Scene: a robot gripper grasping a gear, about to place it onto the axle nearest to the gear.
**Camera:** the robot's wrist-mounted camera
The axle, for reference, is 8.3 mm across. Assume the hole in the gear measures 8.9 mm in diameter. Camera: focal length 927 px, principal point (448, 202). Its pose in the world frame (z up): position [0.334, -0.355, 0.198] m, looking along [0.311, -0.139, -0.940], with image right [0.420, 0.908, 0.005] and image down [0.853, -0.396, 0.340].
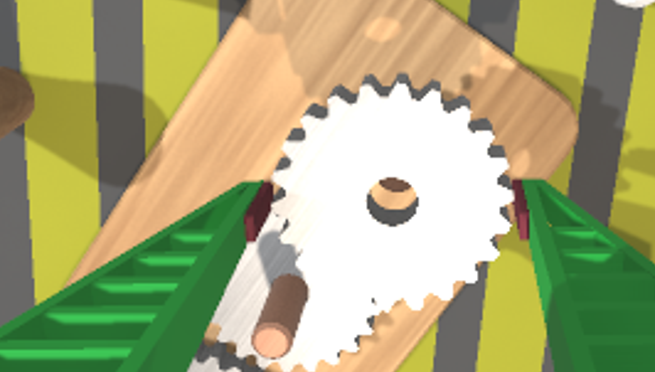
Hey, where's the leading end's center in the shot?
(394, 186)

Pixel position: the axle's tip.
(396, 172)

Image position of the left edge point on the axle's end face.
(379, 170)

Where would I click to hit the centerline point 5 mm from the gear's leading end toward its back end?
(393, 195)

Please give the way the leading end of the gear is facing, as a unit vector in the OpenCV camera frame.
[-0.01, -0.34, 0.94]

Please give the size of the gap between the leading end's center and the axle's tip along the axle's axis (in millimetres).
7.7 mm

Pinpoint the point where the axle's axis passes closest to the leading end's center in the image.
(394, 186)

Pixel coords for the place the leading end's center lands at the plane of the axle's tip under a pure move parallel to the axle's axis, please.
(396, 173)

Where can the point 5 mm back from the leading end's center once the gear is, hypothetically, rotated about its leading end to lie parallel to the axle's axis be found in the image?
(393, 195)

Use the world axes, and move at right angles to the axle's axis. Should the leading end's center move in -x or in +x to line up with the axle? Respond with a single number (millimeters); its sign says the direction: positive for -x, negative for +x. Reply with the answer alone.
0.0

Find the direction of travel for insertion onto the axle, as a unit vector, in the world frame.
[0.00, 0.00, -1.00]

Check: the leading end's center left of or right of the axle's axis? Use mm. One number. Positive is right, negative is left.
0.0

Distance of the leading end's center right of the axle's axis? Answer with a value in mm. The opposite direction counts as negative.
0.0

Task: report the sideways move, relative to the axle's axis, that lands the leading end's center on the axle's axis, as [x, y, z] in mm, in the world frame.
[0.0, 0.0, 0.0]

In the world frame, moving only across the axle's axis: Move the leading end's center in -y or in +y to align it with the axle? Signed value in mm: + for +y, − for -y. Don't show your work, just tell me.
0.0
